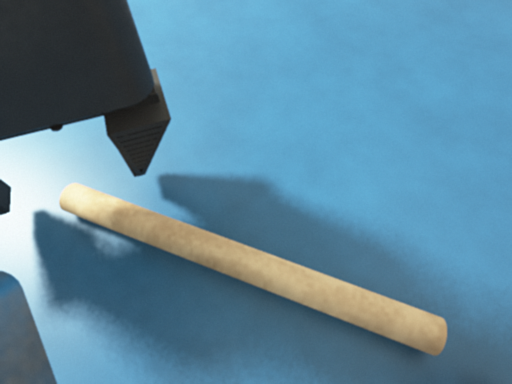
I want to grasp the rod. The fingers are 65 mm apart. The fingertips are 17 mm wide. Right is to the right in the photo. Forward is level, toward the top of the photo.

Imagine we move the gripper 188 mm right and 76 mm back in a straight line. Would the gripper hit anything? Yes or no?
No
